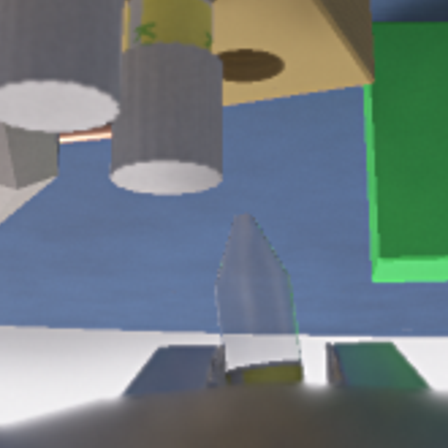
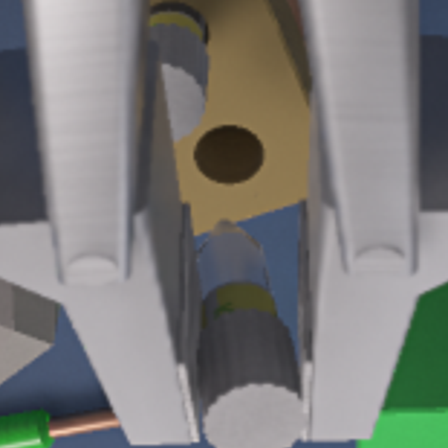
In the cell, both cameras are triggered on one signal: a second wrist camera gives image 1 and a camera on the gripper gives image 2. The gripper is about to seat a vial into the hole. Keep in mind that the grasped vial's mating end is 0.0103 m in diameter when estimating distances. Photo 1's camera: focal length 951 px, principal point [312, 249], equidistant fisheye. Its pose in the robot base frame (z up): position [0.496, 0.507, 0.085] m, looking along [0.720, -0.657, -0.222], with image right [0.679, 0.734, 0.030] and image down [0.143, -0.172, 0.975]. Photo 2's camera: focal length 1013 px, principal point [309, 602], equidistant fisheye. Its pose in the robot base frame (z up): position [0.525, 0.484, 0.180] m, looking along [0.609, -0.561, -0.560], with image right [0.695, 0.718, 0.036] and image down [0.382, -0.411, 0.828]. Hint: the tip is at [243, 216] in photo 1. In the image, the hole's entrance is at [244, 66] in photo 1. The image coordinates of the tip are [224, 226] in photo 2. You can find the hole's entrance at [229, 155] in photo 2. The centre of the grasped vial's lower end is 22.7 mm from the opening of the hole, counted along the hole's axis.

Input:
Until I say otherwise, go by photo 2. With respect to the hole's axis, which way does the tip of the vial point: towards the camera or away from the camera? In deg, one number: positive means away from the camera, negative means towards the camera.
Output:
1
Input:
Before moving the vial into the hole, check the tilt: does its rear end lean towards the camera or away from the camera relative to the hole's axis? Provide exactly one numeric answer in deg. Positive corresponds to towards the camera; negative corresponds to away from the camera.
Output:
1
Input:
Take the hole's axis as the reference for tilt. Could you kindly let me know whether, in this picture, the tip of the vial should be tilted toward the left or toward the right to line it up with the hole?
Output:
The tip should be tilted toward the right.
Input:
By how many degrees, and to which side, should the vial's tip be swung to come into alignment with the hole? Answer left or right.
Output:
7 degrees, right
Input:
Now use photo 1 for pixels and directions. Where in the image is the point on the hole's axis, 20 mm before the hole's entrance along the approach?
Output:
[245, 199]
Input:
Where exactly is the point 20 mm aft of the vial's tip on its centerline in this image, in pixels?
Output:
[263, 361]
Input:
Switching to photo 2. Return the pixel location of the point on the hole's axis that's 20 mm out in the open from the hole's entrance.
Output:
[226, 220]
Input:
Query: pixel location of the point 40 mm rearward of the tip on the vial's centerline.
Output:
[253, 407]
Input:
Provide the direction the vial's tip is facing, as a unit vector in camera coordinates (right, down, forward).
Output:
[-0.15, -0.81, 0.56]
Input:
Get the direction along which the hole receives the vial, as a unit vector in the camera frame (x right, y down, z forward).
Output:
[-0.04, -0.83, 0.56]
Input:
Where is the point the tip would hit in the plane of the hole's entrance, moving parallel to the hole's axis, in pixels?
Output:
[227, 150]
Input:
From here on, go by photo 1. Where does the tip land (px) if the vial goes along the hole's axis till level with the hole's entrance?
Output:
[242, 64]
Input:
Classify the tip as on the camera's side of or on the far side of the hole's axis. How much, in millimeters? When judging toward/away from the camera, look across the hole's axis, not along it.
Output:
camera's side, 1 mm
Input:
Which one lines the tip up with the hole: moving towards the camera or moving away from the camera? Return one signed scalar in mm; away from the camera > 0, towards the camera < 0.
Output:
1
